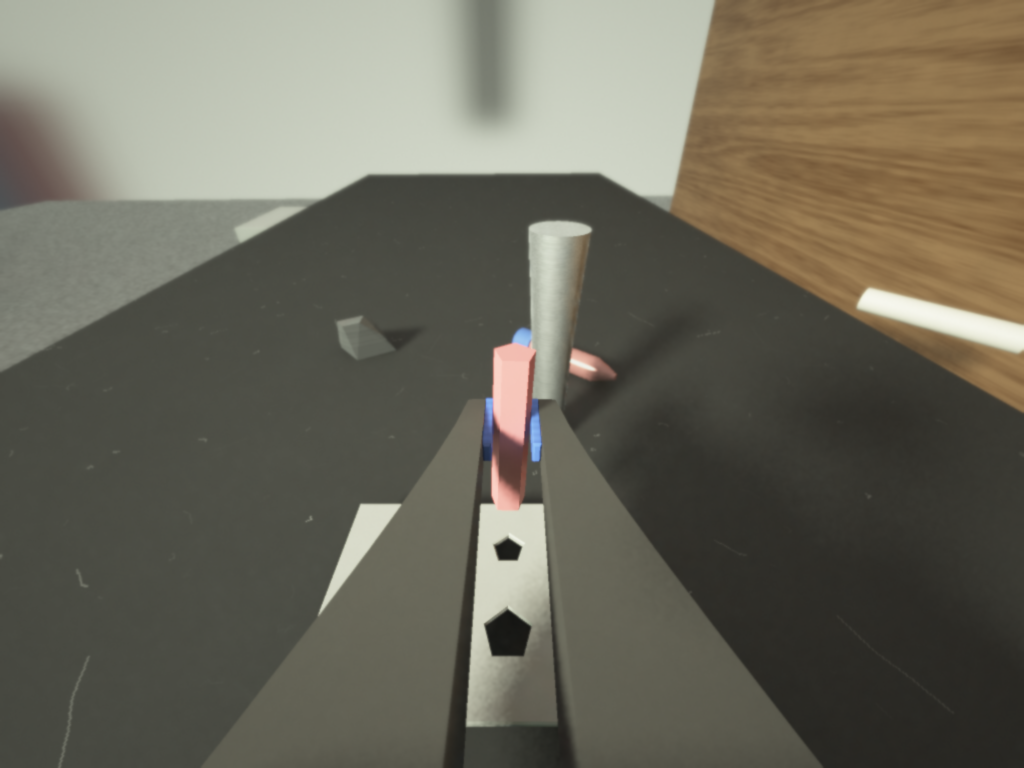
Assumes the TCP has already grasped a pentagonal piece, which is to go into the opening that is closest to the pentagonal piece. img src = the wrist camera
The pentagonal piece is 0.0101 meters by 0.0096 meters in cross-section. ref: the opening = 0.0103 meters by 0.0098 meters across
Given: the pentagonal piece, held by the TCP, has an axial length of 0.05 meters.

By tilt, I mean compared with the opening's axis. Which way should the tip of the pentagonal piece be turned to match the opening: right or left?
Right
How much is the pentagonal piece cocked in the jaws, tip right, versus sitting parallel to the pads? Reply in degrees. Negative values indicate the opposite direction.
-2.3
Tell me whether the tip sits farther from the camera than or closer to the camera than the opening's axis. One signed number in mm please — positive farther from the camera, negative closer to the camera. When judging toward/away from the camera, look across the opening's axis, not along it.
-1.1
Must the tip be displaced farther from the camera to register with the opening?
yes
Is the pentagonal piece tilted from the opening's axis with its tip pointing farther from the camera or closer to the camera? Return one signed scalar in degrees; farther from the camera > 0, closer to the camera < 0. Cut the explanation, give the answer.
-3.0
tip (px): (508, 499)
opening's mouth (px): (508, 548)
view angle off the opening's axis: 32.5°
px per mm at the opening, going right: 2.9
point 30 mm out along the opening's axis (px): (508, 490)
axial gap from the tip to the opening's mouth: 27.2 mm
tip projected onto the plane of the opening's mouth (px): (508, 550)
